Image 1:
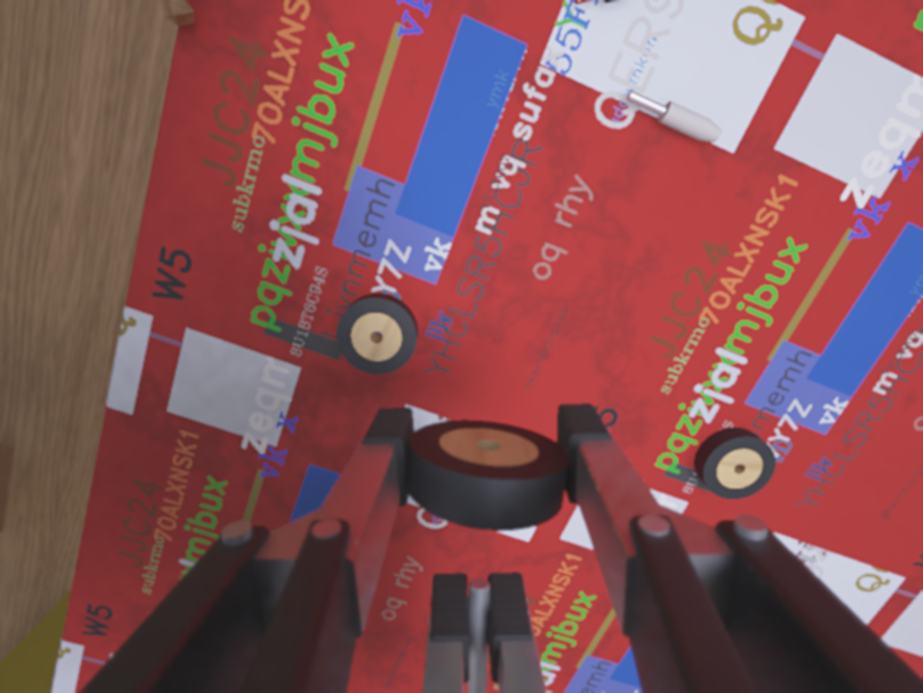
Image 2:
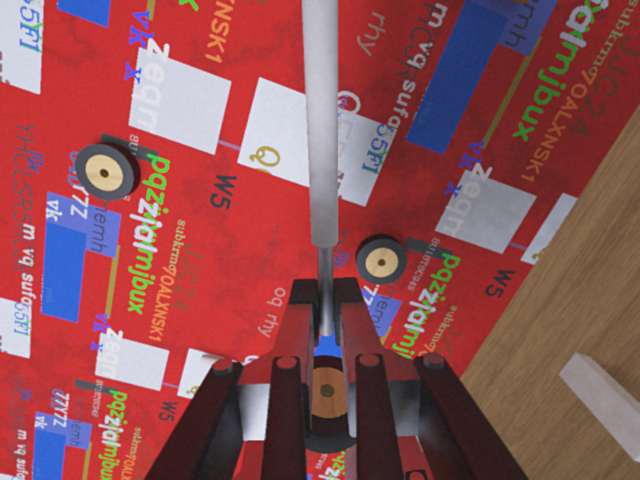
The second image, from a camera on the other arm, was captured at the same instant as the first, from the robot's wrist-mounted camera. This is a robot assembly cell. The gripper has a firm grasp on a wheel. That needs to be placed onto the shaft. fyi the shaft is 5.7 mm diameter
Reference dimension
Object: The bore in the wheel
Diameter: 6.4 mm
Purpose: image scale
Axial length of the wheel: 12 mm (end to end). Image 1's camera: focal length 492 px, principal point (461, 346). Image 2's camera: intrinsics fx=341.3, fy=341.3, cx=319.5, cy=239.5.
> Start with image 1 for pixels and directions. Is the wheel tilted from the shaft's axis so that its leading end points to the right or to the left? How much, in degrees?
left, 5°
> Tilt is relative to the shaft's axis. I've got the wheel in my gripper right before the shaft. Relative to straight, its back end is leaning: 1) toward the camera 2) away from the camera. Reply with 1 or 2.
2
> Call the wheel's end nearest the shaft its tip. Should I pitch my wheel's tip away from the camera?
Yes.
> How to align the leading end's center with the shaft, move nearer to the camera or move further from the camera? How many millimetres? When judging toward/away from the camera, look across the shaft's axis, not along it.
further, 3.3 mm
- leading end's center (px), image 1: (483, 490)
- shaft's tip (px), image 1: (479, 583)
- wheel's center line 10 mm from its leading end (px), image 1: (487, 453)
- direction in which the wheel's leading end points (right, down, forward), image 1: [-0.10, 0.98, 0.16]
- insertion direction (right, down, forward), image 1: [-0.01, 0.97, 0.23]
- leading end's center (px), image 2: (327, 390)
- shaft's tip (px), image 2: (326, 332)
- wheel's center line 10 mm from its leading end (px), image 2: (325, 404)
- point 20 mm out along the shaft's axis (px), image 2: (327, 368)
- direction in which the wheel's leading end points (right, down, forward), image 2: [0.06, -0.86, -0.51]
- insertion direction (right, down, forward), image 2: [-0.02, -0.89, -0.46]
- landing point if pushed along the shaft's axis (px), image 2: (325, 338)
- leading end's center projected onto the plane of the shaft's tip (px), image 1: (481, 592)
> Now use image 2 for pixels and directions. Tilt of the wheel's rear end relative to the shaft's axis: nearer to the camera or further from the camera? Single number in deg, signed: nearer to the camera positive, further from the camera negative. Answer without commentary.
-4
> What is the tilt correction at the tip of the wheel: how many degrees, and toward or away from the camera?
4° away from the camera
